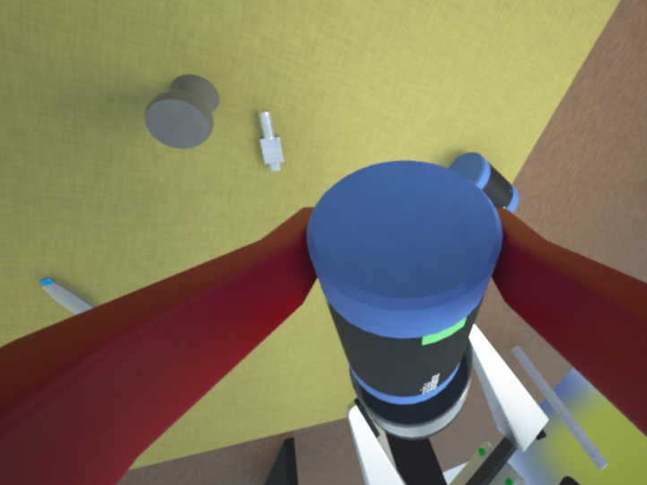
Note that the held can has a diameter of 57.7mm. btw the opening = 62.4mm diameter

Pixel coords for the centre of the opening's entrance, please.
(410, 351)
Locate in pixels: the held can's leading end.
(405, 337)
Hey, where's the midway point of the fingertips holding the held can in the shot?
(405, 234)
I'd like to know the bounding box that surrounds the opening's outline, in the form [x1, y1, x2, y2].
[351, 296, 470, 424]
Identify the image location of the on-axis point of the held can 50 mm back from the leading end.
(405, 285)
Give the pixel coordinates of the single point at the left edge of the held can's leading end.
(350, 348)
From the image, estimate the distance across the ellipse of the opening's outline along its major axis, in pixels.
128 px
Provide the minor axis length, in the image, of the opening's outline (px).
118 px
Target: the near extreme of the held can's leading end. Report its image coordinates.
(415, 398)
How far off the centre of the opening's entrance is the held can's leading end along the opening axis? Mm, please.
13.1 mm
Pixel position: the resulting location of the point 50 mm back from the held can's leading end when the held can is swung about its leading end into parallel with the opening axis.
(394, 284)
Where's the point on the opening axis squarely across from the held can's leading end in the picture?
(408, 341)
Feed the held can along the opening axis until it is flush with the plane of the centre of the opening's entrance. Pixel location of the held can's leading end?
(406, 347)
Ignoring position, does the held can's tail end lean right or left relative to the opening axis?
right
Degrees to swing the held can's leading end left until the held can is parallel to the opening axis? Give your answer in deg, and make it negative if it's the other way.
-4
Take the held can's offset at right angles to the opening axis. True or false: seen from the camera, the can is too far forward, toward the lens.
False
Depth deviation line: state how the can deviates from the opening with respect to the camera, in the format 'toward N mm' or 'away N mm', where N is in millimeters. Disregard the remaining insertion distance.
away 2.5 mm
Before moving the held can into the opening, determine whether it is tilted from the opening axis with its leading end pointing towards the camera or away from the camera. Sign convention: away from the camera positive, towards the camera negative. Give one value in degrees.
1
